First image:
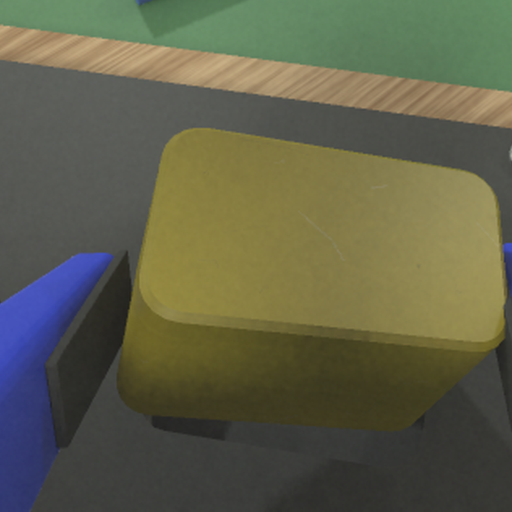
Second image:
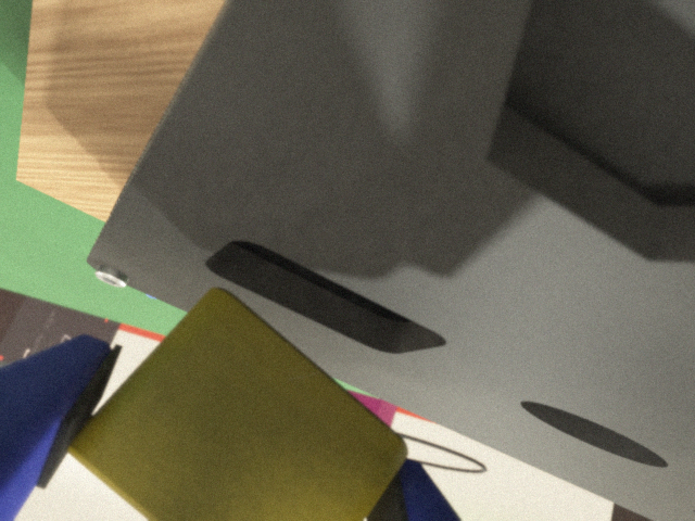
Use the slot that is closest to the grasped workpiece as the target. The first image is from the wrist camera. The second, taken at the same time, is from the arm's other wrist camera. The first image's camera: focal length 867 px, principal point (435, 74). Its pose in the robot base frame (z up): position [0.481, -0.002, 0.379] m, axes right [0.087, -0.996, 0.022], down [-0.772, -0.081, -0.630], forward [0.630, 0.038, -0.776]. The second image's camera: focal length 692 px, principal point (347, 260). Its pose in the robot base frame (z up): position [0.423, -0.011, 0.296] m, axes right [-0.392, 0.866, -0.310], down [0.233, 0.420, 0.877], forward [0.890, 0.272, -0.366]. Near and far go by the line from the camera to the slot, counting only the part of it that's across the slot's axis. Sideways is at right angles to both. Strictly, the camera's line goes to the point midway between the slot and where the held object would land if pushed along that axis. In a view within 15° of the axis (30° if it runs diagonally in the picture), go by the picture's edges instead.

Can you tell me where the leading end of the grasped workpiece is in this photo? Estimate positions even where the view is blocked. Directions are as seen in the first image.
(279, 338)
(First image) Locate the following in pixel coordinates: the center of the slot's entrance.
(292, 364)
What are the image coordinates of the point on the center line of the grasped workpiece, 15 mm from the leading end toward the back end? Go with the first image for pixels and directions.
(309, 287)
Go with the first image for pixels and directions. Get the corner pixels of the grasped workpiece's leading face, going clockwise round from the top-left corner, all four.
(146, 248), (411, 281), (415, 429), (117, 408)
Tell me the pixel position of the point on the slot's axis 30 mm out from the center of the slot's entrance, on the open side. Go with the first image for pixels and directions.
(263, 261)
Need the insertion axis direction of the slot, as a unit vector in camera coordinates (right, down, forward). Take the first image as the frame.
[-0.02, 0.63, 0.78]
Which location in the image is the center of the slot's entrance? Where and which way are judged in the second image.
(324, 303)
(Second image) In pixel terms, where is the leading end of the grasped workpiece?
(301, 375)
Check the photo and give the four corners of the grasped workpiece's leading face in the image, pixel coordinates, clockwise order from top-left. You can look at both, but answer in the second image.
(219, 281), (414, 447), (369, 452), (205, 314)
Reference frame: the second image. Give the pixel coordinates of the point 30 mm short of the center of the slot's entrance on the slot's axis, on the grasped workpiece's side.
(254, 496)
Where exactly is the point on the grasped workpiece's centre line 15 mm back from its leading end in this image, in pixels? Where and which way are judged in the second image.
(235, 457)
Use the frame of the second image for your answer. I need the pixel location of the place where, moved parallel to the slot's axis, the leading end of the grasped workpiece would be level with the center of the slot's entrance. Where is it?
(327, 302)
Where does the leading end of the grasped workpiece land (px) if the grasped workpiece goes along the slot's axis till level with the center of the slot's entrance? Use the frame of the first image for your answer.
(290, 373)
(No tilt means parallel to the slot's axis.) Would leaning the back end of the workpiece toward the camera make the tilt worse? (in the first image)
Yes
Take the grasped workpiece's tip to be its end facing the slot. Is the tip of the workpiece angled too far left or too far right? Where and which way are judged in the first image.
Too far left
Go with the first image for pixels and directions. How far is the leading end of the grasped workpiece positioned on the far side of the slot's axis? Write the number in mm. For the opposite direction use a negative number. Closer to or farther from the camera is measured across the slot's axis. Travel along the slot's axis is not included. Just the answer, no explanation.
-1
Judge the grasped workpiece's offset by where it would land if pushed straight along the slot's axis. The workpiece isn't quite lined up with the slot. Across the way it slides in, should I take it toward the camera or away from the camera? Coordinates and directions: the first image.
away
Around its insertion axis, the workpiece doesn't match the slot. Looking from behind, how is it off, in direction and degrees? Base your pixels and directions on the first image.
Counter-clockwise by 11°
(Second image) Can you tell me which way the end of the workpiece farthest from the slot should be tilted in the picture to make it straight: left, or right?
Right
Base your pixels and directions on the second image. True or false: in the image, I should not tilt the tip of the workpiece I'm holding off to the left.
False
